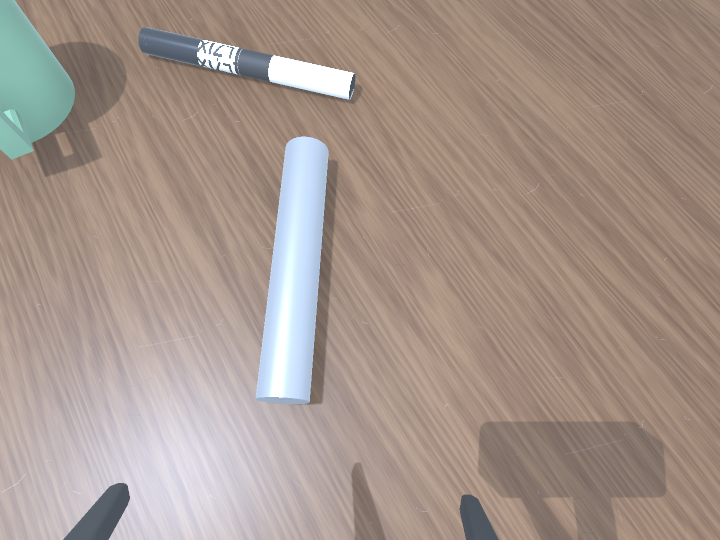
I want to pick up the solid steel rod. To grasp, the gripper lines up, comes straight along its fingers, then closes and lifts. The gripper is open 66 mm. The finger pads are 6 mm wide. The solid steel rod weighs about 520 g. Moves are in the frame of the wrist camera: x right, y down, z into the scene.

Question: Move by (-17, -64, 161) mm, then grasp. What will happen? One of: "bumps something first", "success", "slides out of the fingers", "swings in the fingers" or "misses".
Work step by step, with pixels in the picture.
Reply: Open fingertips: (244, 233) and (365, 238)
Their height above the table: 6 mm
Way in: clear.
The fingers overlap it by 29 mm from their tips.
Width at the pads: 24 mm
Once gripped, the pads press on it head-on.
Weight: about 520 g
Center of mass: (296, 261)
The pads can hold that.
Answer: success
